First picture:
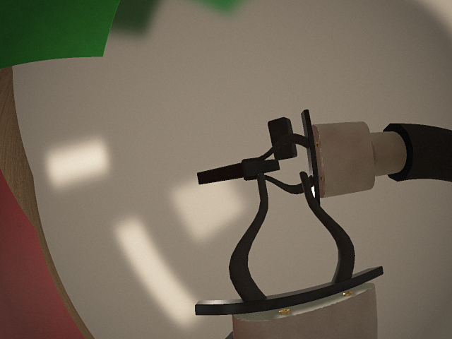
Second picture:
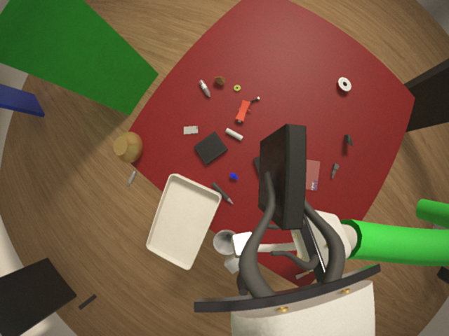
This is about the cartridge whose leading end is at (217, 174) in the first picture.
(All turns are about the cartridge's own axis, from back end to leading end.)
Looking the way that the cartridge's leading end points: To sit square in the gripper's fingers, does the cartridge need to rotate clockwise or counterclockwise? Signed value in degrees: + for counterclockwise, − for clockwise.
4

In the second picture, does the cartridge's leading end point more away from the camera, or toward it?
Away

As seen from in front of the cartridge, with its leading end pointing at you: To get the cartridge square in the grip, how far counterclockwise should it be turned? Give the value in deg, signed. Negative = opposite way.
-4
